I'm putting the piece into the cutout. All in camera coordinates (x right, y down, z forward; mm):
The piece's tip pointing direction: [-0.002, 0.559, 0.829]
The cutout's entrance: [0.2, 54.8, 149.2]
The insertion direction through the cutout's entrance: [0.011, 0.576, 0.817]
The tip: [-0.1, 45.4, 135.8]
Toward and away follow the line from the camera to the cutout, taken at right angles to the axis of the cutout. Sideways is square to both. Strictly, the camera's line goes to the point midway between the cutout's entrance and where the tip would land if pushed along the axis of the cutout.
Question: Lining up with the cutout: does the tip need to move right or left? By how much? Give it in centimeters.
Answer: right, 0.01 cm

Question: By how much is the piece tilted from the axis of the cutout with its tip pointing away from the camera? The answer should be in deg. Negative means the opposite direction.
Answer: 1

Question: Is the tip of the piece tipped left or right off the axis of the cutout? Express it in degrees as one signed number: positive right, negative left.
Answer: -1
